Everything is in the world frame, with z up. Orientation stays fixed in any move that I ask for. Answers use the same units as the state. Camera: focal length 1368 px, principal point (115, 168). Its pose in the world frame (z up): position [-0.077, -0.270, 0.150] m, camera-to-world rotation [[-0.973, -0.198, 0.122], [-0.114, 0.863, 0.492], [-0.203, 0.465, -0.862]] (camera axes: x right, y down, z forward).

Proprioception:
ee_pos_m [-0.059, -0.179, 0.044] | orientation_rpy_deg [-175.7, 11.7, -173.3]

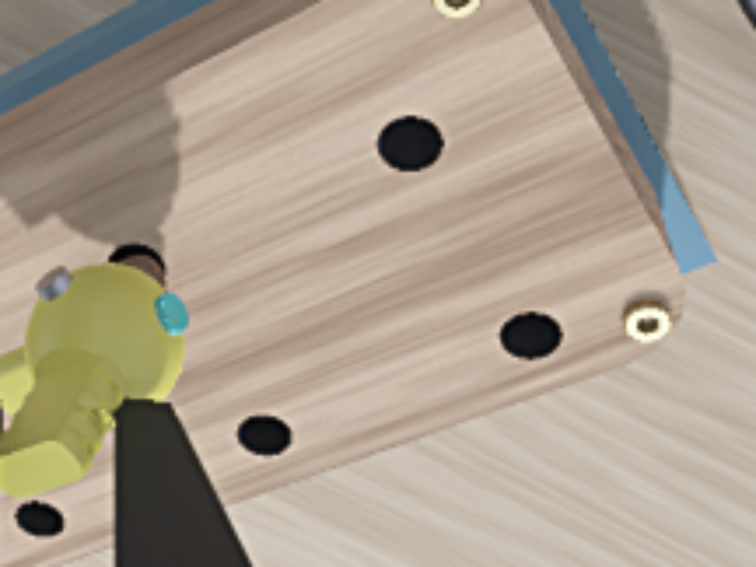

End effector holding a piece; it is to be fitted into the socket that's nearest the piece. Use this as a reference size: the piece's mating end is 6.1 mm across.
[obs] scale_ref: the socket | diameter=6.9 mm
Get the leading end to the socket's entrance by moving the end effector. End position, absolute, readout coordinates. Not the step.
[-0.058, -0.178, 0.042]
